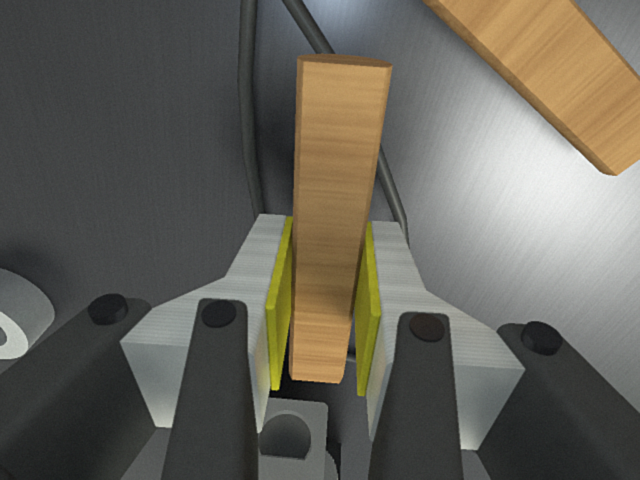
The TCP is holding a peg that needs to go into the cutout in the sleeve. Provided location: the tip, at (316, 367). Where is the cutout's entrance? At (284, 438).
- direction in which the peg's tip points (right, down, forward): [-0.06, 0.83, 0.55]
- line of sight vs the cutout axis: 26 degrees
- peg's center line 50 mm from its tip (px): (332, 192)

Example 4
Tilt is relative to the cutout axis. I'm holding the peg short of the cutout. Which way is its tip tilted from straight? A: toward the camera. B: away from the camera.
A

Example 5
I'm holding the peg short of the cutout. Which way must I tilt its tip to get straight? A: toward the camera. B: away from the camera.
B
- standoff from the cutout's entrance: 33 mm

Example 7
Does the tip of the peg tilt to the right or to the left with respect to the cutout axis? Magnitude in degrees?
left, 2 degrees
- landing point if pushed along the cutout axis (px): (312, 432)

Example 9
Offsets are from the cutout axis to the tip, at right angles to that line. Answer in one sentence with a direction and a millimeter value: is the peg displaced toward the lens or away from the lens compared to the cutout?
It is displaced 1 mm away from the lens.

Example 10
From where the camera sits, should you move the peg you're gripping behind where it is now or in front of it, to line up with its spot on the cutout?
In front
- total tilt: 3 degrees
